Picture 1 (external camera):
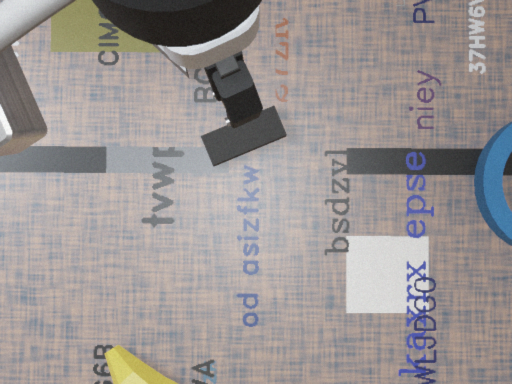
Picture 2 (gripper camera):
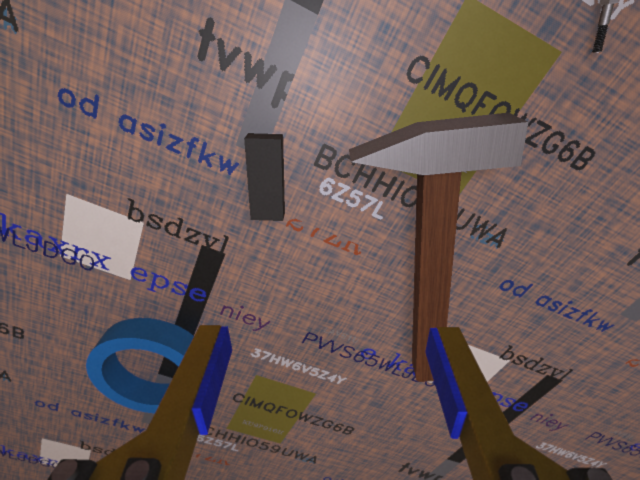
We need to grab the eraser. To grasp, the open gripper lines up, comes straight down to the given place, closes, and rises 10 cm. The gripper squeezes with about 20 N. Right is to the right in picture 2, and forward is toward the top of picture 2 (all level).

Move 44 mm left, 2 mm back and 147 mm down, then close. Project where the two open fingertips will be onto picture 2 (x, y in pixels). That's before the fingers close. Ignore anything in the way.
[217, 177] and [310, 177]

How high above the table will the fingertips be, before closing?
5 mm

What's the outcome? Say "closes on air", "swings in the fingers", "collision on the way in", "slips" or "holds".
holds

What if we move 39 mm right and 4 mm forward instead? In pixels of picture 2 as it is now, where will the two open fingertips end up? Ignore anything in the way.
[350, 329] and [554, 331]

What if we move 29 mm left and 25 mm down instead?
[171, 287] and [335, 288]

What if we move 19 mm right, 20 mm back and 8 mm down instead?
[293, 361] and [465, 363]

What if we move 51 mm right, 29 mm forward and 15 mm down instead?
[391, 239] and [595, 240]

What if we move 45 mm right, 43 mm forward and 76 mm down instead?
[360, 141] and [505, 141]

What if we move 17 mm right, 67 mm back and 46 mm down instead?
[299, 364] and [419, 366]

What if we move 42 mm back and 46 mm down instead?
[263, 330] and [392, 331]
